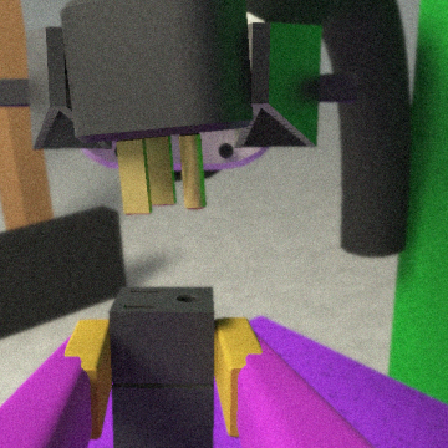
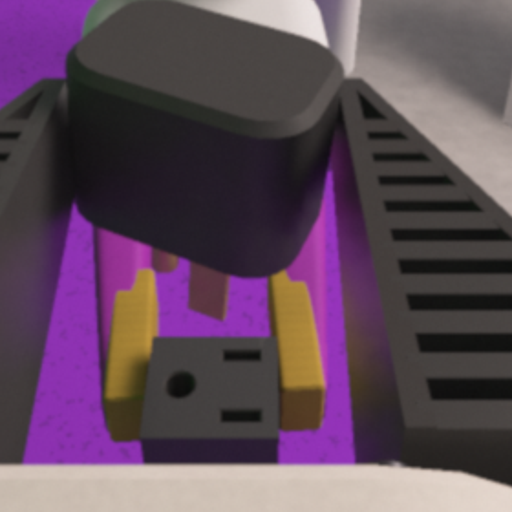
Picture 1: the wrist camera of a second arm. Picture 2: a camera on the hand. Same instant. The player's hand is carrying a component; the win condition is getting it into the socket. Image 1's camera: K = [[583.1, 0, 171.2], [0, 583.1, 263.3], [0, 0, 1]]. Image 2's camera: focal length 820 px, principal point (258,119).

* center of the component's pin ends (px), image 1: (171,209)
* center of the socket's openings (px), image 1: (164,298)
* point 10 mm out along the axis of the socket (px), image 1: (163,258)
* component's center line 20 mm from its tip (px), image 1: (163,117)
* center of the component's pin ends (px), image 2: (195,276)
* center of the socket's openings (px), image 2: (212,384)
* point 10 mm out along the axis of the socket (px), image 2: (210,348)
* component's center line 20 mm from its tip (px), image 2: (200,187)
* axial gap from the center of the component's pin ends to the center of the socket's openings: 22.4 mm
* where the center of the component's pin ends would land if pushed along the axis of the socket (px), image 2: (201,360)
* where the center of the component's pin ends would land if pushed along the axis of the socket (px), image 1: (172,304)

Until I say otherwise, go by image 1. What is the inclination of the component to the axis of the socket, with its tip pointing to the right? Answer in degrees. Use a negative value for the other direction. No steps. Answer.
5

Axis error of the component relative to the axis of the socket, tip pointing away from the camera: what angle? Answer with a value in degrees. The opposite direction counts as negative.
0

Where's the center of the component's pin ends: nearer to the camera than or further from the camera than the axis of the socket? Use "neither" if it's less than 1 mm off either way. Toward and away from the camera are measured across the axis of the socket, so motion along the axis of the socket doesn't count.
nearer

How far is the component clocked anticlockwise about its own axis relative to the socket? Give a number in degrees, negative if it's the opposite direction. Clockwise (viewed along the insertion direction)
-22
